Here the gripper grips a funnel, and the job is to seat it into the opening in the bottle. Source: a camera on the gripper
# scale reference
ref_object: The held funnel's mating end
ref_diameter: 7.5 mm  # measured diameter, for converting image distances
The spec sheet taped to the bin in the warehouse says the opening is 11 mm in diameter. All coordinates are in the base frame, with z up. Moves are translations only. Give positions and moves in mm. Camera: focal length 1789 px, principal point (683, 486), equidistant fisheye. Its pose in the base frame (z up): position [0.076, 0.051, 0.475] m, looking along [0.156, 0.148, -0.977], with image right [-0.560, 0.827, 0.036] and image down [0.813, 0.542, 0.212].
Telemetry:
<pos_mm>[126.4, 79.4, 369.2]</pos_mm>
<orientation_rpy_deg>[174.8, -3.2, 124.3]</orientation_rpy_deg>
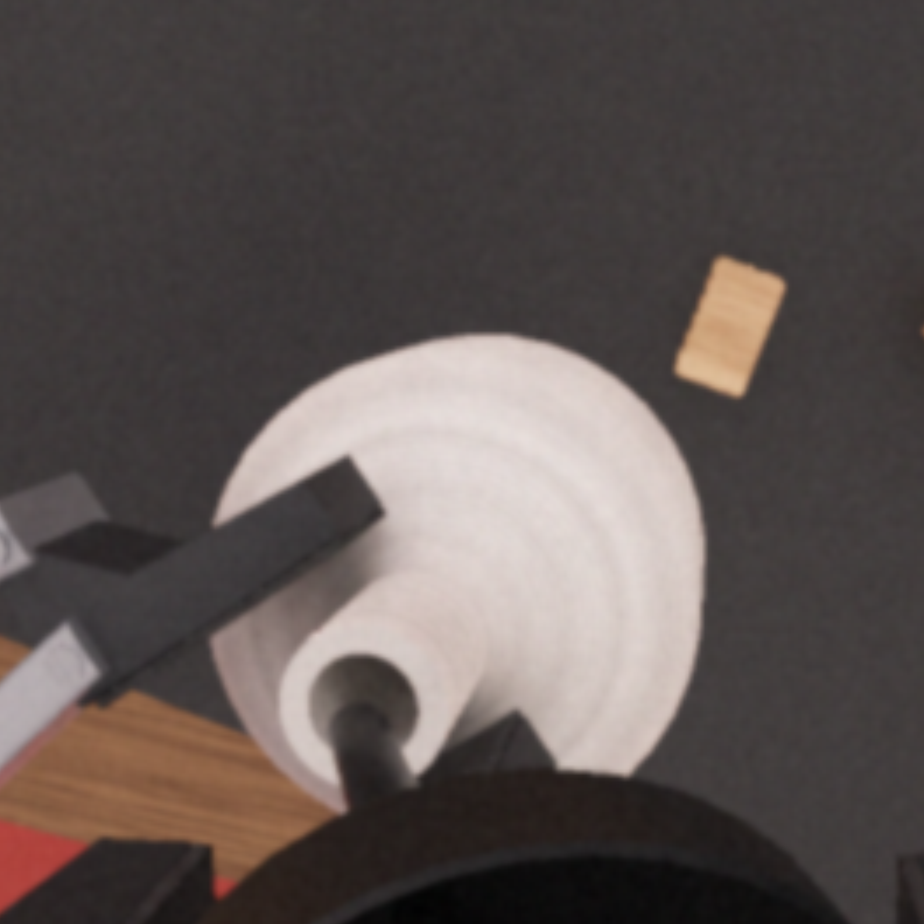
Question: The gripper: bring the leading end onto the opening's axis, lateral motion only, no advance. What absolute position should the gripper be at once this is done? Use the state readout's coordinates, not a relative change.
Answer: [125.0, 78.5, 369.0]
